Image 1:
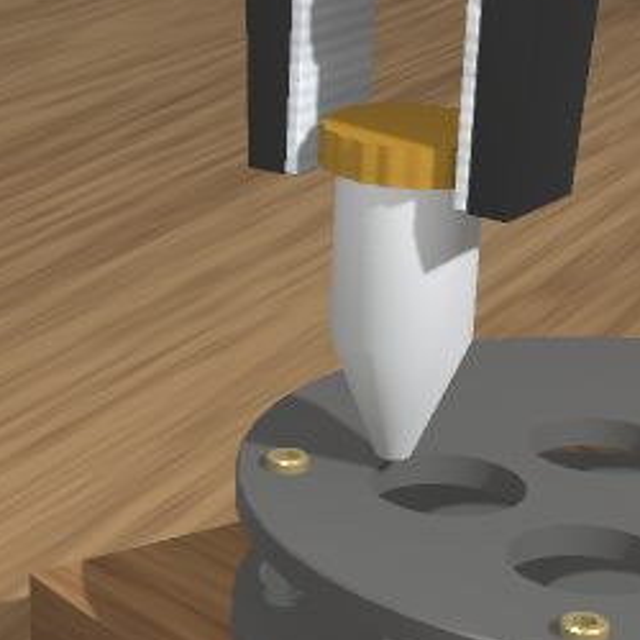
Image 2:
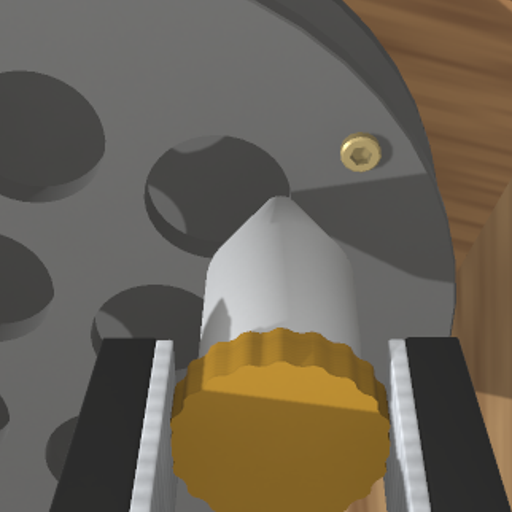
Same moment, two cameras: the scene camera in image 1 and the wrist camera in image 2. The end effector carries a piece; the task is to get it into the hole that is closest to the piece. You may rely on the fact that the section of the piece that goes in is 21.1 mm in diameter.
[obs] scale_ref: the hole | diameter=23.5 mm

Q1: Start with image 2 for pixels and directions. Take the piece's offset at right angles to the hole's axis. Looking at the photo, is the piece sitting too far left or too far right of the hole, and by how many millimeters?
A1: Too far right, 10 mm
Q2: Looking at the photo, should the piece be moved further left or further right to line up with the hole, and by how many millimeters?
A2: Further left, 10 mm
